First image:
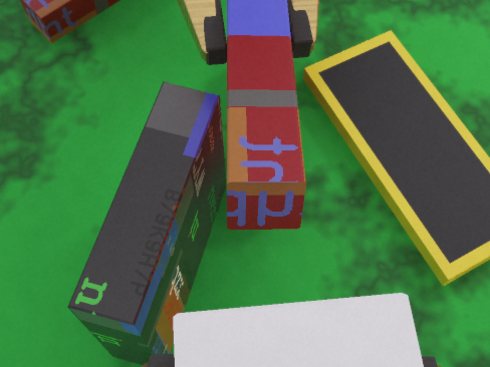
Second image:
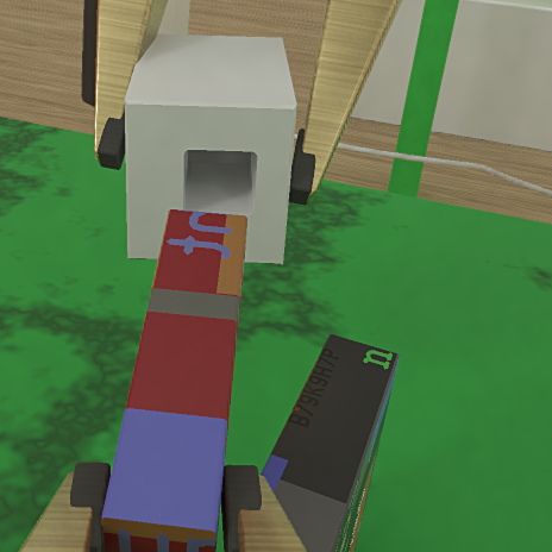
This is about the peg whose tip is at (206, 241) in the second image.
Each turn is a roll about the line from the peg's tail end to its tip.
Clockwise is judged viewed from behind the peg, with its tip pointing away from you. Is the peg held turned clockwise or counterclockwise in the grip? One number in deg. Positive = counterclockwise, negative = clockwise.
1.2
